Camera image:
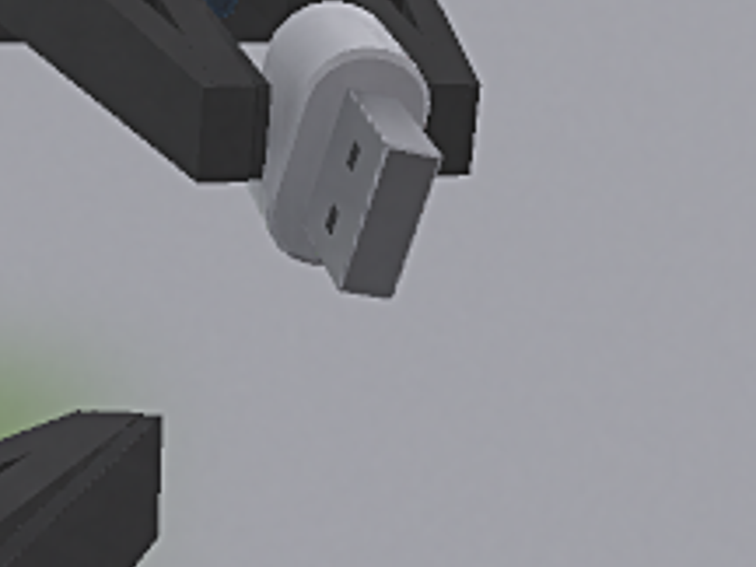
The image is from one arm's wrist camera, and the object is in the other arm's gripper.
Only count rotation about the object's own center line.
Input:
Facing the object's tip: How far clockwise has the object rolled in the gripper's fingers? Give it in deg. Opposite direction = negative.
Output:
12
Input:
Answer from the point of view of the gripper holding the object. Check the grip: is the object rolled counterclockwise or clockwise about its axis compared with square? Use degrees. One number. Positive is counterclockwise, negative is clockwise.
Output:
12
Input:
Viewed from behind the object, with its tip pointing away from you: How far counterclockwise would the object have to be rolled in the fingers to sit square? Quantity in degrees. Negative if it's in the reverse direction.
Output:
-12
